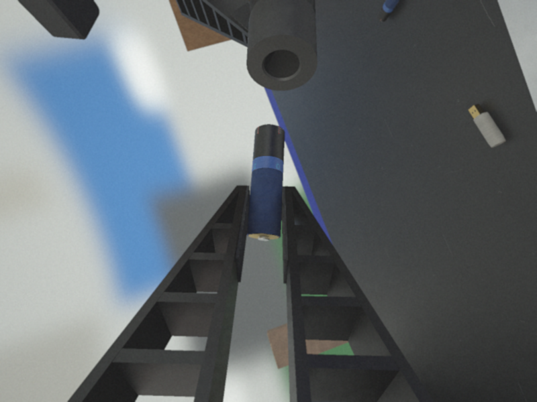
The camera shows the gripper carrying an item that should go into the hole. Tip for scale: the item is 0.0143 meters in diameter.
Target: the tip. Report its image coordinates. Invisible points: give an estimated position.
[269, 132]

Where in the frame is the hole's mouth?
[281, 66]

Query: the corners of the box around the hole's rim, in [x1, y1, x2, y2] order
[263, 51, 299, 79]

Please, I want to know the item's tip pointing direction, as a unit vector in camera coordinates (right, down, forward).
[0.05, -0.95, 0.29]

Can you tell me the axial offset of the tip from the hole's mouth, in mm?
23 mm

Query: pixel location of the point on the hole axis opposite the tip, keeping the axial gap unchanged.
[281, 110]

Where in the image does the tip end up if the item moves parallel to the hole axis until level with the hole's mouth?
[271, 91]

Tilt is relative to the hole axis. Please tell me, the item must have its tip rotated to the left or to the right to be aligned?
To the left.

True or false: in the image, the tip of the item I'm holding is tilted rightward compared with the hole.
True

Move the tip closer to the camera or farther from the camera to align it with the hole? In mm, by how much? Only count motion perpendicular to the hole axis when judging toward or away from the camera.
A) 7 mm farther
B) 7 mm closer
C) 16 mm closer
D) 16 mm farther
C

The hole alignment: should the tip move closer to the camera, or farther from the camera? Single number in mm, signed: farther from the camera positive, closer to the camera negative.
-16
